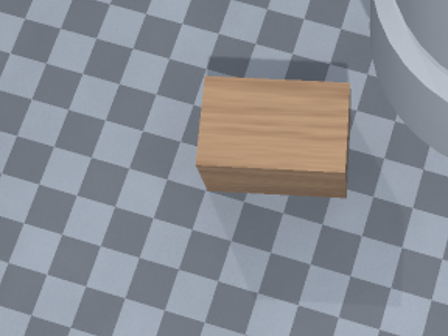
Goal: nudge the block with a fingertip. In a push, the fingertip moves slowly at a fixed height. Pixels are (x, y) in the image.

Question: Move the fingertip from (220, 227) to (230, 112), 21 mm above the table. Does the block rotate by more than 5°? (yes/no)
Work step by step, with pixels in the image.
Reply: In the image, it goes mostly up.
The center of mass is at (277, 138).
The push's line passes left of the center of mass.
Pushing up, left of the center of mass, turns it clockwise.
Answer: yes
